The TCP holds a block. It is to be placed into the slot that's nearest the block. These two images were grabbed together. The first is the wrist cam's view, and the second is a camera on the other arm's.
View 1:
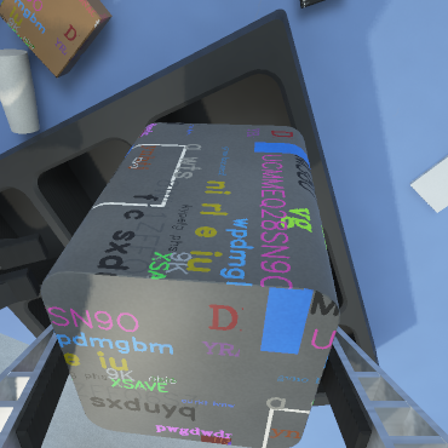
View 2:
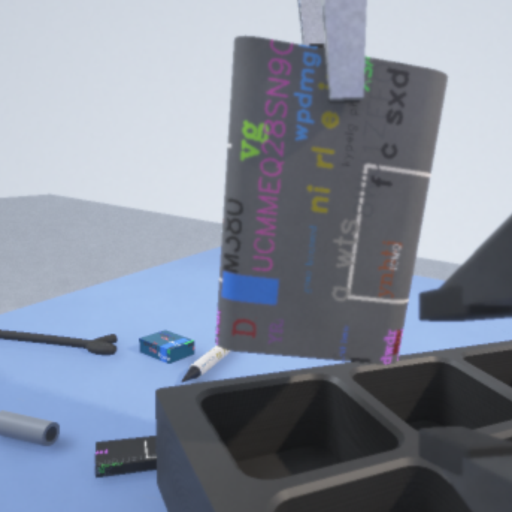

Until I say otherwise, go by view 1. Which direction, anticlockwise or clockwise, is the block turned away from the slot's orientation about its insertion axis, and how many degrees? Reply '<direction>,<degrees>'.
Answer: clockwise,24.5
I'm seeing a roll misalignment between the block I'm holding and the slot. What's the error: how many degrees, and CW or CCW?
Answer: 24.5° CW
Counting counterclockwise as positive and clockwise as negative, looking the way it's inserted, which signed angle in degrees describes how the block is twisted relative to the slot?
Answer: -24.5°
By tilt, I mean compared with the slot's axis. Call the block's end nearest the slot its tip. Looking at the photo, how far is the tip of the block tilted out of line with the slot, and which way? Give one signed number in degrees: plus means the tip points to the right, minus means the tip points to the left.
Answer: -3.9°
